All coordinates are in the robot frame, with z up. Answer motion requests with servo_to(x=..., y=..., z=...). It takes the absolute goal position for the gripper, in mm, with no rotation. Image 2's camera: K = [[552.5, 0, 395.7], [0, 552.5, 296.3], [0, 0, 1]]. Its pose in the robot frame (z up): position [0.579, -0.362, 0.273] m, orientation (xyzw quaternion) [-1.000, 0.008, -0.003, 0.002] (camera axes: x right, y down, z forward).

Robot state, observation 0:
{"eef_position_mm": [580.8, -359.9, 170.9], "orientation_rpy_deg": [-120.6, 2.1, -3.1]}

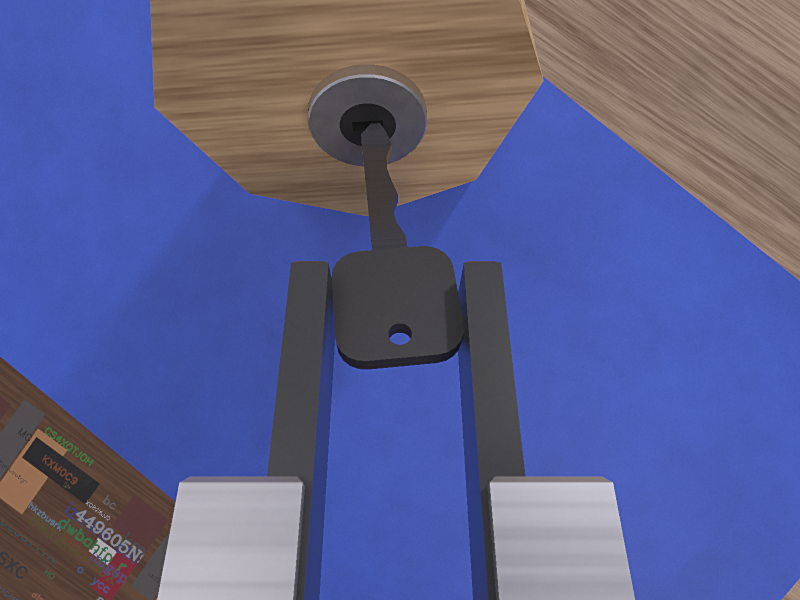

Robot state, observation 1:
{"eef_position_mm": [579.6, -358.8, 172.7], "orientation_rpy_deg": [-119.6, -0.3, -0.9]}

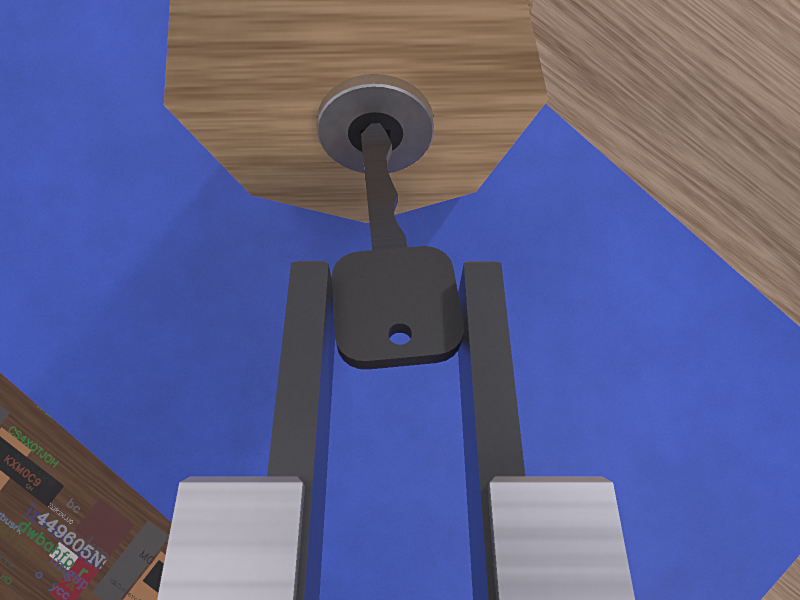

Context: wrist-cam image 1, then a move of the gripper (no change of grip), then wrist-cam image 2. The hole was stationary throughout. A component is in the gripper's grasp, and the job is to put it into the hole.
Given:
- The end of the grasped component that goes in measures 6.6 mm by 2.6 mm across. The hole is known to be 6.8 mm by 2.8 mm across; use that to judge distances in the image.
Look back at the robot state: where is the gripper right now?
[579.6, -358.8, 172.7]

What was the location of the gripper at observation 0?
[580.8, -359.9, 170.9]
